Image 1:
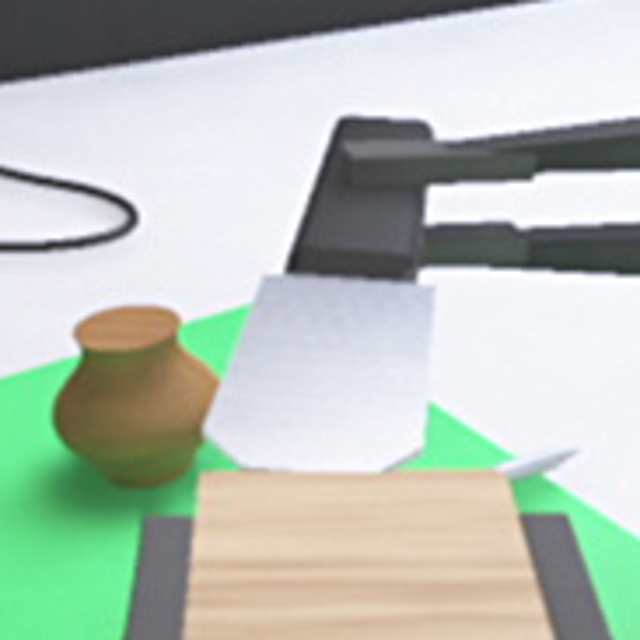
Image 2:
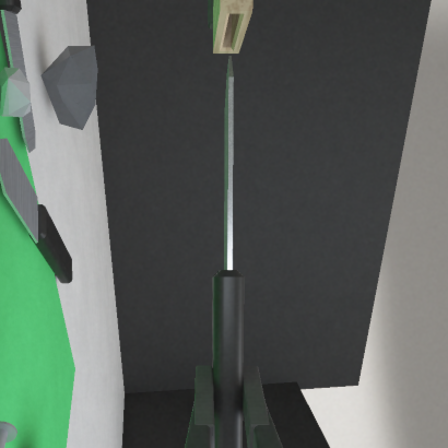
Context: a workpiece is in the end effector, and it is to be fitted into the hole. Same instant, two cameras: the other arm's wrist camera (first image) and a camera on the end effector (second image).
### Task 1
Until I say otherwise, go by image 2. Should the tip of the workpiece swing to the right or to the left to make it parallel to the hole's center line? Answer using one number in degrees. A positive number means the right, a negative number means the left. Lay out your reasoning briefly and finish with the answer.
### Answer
Tip at (228, 66)
50 mm back along its center line: (227, 236)
If it were straight, that would be at (226, 236)
The difference has a component of 1.7 px to the right
At about 3.16 px/mm, that's 1.7 / 3.16 = 0.5 mm
Its rear end leans asin(0.5 / 50) = 1° that way, so its tip points to the left
So: 1
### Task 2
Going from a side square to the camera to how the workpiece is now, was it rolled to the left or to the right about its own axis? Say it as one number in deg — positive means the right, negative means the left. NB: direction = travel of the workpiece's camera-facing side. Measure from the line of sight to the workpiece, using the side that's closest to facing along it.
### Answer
3
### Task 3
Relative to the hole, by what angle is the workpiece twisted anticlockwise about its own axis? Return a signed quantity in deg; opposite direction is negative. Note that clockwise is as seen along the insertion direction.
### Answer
2
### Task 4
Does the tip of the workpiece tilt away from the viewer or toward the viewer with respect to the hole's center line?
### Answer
away
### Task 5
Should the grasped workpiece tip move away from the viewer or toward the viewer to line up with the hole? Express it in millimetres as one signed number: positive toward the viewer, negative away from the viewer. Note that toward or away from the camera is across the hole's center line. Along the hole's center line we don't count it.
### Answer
5.0
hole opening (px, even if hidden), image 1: (351, 504)
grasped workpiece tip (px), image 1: (304, 474)
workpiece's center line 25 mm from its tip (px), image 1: (325, 382)
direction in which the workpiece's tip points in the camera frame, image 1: [-0.12, 0.43, -0.89]
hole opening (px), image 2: (230, 34)
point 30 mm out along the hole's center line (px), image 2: (228, 146)
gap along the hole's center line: 6.9 mm
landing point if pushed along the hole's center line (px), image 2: (229, 40)
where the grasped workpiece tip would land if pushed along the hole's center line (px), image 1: (305, 504)
